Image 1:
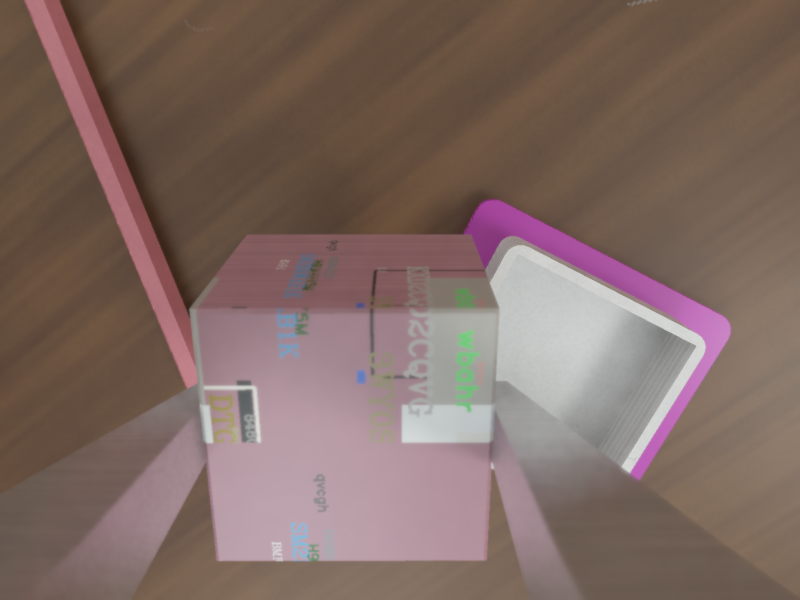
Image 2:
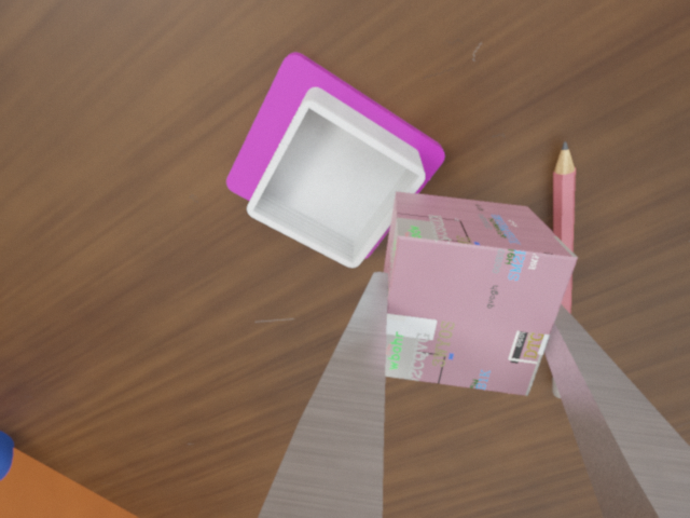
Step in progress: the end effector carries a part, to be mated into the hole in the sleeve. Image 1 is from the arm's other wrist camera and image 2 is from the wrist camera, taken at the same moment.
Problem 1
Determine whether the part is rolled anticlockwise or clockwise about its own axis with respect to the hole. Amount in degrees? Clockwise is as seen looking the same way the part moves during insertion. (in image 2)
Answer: 27° anticlockwise
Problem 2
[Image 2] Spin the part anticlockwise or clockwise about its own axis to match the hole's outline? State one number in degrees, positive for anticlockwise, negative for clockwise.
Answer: -27
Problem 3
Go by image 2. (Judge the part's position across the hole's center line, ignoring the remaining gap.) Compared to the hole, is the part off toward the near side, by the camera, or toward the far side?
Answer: Toward the far side, 23.2 mm.
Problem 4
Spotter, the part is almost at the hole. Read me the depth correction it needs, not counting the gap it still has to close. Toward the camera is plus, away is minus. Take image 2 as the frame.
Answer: +23.2 mm
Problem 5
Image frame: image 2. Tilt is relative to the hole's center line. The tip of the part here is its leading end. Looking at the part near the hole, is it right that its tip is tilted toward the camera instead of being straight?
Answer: No
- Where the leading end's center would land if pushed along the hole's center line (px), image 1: [368, 321]
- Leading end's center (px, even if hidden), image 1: [361, 336]
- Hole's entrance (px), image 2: [333, 194]
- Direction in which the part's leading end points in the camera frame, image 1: [0.00, -0.34, 0.94]
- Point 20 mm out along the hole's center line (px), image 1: [572, 417]
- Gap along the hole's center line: 13.8 mm
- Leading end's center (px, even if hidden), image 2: [448, 257]
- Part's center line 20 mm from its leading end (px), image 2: [456, 284]
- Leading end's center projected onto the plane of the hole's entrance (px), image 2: [442, 237]
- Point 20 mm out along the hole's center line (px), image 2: [329, 221]
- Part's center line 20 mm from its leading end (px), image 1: [356, 380]
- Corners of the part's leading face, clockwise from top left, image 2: [396, 192], [525, 207], [493, 316], [380, 301]
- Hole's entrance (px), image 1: [557, 385]
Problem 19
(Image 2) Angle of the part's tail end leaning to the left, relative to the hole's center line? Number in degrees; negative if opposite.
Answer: 2
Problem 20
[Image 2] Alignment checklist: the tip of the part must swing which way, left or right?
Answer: left
